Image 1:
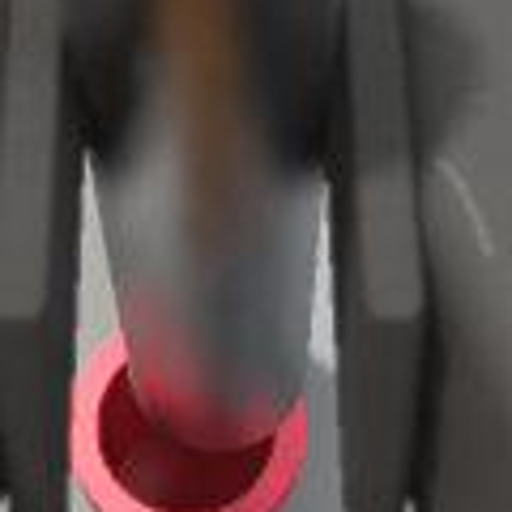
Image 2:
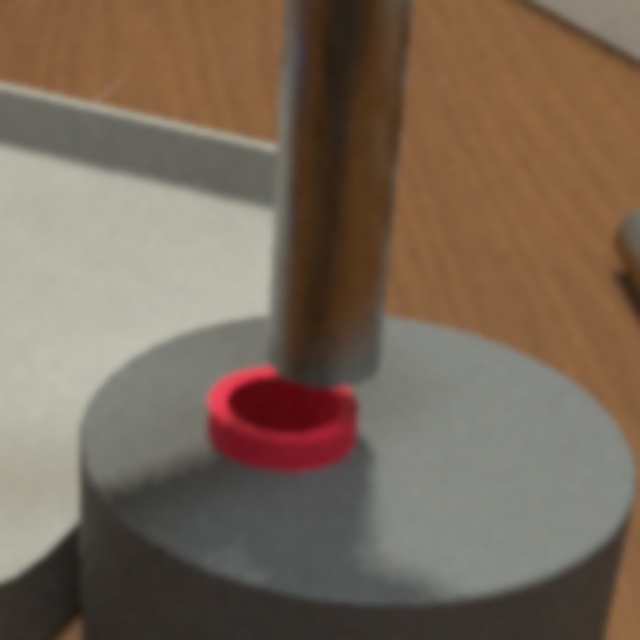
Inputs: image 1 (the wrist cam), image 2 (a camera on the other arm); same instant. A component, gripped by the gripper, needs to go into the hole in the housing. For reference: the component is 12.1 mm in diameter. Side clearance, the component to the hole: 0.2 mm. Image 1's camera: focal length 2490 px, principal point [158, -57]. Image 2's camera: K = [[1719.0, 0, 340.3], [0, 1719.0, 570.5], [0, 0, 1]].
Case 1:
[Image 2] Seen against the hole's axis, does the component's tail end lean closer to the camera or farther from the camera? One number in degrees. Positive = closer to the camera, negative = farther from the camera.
-1
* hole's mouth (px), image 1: [185, 425]
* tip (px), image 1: [218, 360]
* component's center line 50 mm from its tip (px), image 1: [205, 113]
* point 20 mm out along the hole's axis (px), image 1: [183, 354]
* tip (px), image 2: [323, 360]
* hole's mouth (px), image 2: [284, 403]
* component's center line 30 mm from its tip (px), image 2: [343, 80]
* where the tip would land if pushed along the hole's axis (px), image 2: [319, 405]
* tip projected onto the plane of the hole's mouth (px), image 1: [217, 379]
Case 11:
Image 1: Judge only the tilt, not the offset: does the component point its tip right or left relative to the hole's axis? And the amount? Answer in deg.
right, 1 degree
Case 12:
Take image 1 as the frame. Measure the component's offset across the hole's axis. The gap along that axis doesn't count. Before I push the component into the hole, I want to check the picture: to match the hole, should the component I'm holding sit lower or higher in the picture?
lower
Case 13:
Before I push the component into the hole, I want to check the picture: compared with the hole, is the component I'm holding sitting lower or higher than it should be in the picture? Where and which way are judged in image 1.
higher
